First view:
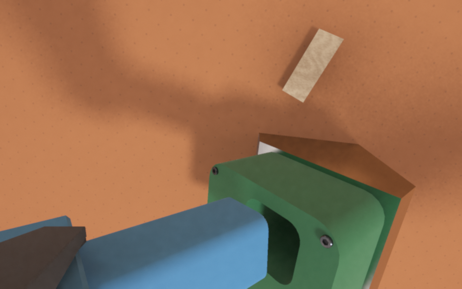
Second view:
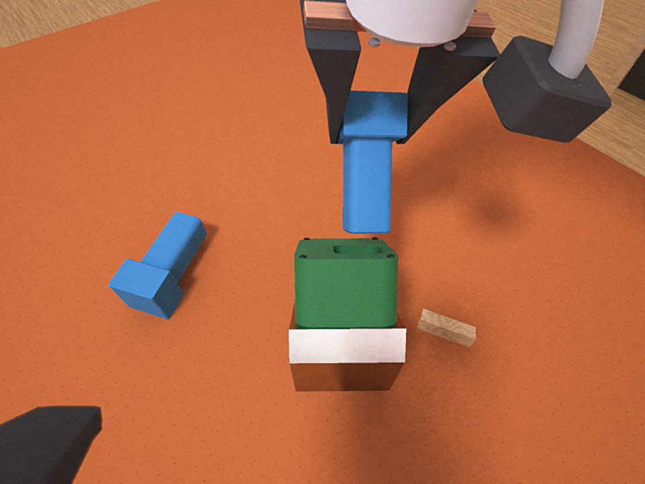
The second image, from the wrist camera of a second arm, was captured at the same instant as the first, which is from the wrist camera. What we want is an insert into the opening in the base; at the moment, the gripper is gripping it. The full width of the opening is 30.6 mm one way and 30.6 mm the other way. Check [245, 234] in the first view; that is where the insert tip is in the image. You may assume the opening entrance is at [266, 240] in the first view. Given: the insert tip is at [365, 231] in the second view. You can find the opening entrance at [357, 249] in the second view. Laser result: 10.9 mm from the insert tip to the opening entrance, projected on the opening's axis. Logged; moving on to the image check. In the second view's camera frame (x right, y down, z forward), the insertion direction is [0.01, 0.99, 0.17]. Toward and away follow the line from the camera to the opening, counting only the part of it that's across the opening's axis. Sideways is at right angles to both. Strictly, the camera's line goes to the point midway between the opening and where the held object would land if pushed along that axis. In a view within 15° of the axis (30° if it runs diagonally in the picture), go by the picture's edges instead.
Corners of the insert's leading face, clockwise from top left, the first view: [227, 196], [268, 218], [266, 278], [227, 246]
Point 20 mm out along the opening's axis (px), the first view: [231, 259]
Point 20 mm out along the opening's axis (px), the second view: [357, 218]
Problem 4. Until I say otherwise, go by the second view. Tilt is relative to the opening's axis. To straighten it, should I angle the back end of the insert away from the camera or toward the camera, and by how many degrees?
Toward the camera, 2 degrees
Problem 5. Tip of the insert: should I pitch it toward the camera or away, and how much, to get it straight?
Away, 2°
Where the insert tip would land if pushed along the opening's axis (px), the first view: [263, 225]
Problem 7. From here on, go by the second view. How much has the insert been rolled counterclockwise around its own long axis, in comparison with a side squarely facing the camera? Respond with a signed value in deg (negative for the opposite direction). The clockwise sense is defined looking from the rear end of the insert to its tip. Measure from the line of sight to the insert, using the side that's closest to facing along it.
15
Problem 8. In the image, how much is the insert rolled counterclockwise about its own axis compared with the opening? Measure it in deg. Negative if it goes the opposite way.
8
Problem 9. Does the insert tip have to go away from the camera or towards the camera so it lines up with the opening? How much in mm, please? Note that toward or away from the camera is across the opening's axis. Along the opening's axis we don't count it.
3.5 mm towards
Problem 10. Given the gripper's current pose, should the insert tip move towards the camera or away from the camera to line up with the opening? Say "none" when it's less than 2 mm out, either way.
Towards
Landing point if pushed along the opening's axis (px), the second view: [365, 248]
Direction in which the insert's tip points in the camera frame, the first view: [0.79, -0.12, 0.60]
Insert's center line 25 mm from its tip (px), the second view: [366, 192]
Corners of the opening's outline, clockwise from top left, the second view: [332, 245], [377, 244], [385, 253], [334, 254]
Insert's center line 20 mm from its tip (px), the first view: [203, 253]
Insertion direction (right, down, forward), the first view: [0.77, -0.13, 0.63]
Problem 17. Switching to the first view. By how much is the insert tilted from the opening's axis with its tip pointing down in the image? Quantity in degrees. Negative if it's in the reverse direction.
2
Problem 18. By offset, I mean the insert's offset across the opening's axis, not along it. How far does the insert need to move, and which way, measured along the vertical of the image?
5.9 mm toward the bottom
